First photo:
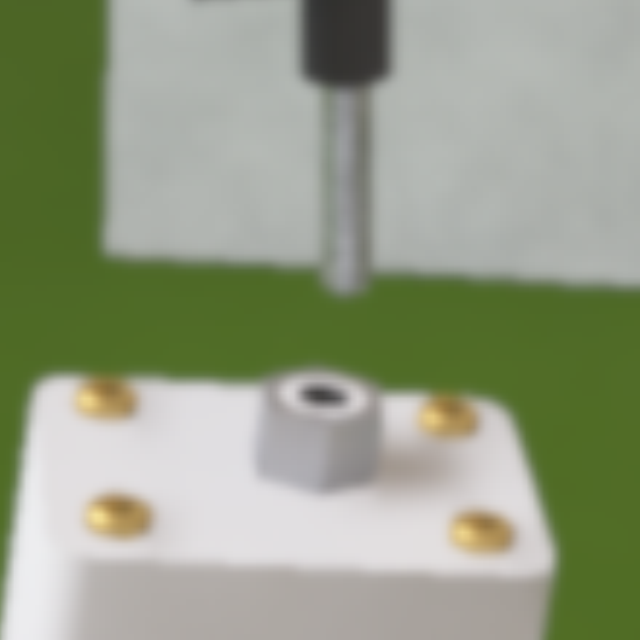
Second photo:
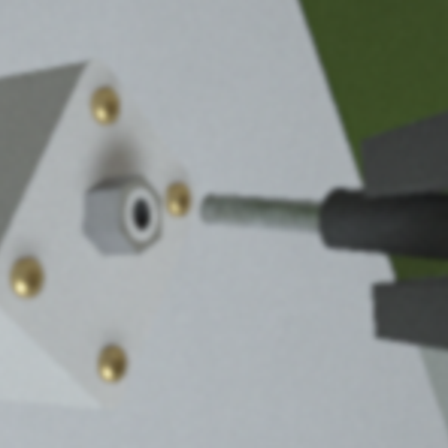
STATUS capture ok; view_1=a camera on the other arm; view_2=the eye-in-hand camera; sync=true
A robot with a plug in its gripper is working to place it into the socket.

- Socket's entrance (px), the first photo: (323, 396)
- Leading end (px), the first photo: (346, 286)
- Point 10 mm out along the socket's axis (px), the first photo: (341, 279)
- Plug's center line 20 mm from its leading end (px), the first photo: (346, 48)
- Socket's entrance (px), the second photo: (141, 214)
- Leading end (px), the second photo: (205, 208)
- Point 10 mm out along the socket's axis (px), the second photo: (207, 210)
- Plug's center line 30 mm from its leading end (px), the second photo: (438, 226)
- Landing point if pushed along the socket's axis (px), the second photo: (143, 212)
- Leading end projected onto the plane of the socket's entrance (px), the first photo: (330, 398)
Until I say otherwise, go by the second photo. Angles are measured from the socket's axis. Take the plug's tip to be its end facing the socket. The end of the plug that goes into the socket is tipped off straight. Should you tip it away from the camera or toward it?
toward
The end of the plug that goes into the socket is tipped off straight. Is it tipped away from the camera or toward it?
away
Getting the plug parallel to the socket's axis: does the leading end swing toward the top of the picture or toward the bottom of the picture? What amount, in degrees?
Down, 6°
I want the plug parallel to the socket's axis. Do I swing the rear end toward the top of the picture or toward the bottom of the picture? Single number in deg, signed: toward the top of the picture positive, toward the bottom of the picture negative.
6
